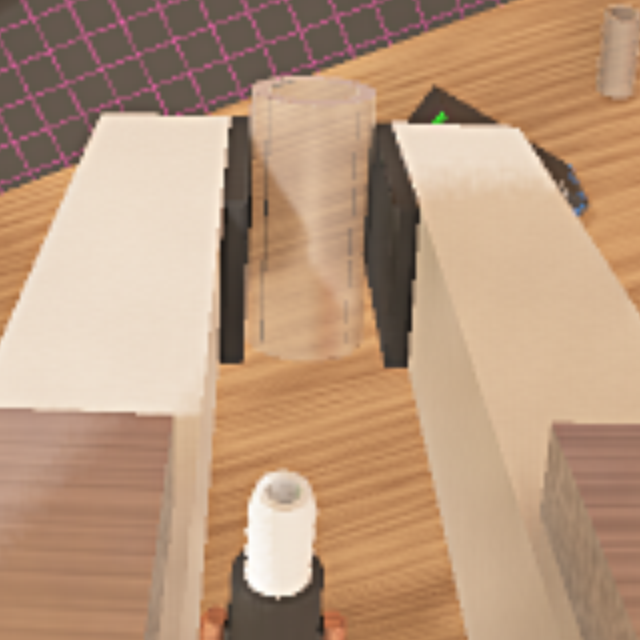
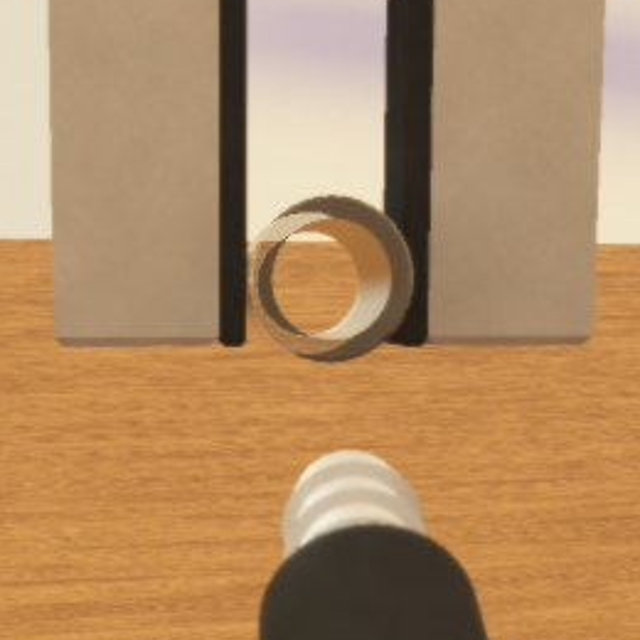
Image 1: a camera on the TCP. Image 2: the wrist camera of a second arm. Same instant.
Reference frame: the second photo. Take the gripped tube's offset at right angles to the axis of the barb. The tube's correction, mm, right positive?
-2 mm
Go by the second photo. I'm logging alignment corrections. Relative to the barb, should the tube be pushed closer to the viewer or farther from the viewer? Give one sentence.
It should be pushed farther from the viewer.
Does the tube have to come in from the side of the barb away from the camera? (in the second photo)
No
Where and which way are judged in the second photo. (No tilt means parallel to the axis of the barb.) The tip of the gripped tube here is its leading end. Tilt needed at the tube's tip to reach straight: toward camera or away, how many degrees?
Away, 18.3°
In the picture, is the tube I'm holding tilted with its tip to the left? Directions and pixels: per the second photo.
No
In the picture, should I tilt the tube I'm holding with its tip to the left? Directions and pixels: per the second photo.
Yes
